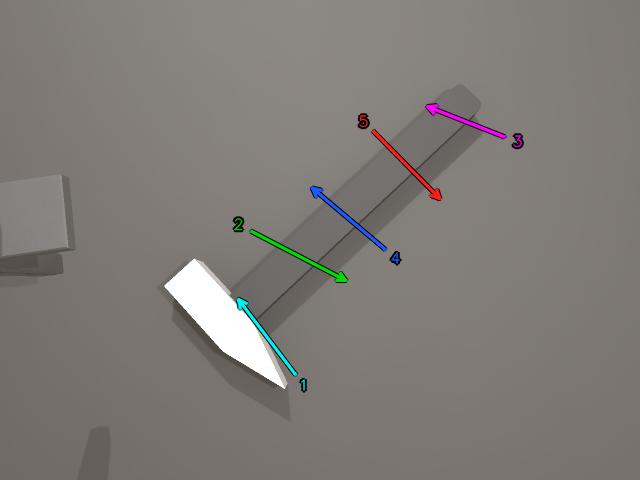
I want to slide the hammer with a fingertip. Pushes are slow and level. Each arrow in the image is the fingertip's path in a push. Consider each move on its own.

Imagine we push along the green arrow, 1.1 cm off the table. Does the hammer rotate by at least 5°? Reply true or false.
true

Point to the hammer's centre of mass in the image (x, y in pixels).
(241, 303)

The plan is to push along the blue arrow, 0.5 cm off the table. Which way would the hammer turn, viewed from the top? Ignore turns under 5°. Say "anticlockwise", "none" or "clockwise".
anticlockwise

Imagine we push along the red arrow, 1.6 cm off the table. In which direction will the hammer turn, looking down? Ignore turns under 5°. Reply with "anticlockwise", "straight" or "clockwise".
clockwise
